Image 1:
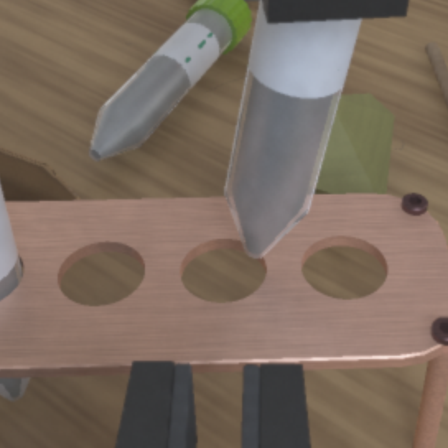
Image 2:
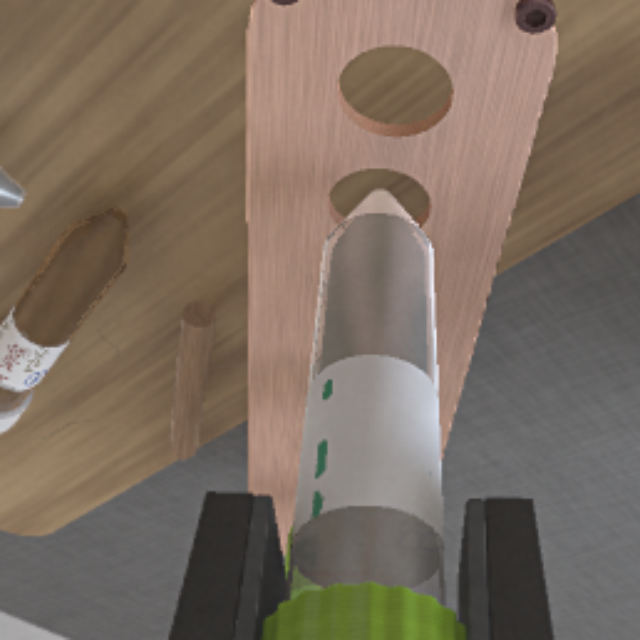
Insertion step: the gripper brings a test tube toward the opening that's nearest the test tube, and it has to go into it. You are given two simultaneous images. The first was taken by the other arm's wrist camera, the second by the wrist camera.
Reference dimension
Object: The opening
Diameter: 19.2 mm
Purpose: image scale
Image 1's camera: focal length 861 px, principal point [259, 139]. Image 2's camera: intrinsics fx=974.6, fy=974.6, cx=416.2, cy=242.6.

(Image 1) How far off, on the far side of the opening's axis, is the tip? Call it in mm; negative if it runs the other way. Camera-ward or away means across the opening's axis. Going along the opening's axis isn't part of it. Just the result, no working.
0.2
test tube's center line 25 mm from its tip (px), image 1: [275, 163]
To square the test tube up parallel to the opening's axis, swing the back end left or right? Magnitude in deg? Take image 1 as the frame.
9.9° left
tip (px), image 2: [380, 199]
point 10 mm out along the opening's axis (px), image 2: [377, 246]
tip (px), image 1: [255, 250]
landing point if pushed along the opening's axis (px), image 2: [381, 178]
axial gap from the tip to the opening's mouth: 5.3 mm
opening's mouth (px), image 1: [223, 269]
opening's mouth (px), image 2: [379, 206]
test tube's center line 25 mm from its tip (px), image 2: [376, 292]
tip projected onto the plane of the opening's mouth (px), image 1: [255, 267]
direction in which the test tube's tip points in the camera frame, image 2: [-0.01, -0.62, 0.79]
